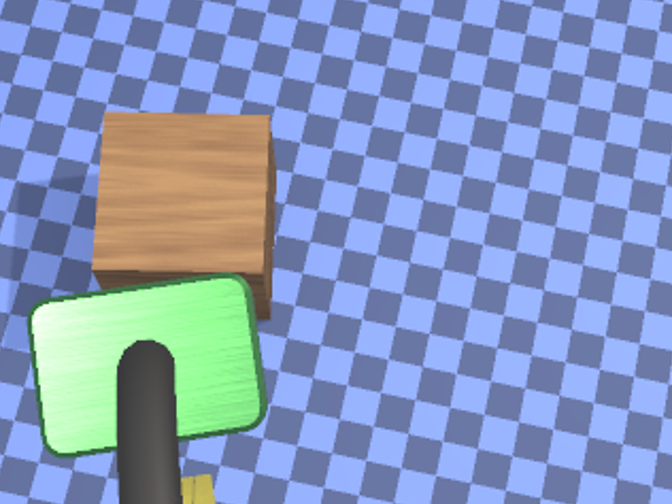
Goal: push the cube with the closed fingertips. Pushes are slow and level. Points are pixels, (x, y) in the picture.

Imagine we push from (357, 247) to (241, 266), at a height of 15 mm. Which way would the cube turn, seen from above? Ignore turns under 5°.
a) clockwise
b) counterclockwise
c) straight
a
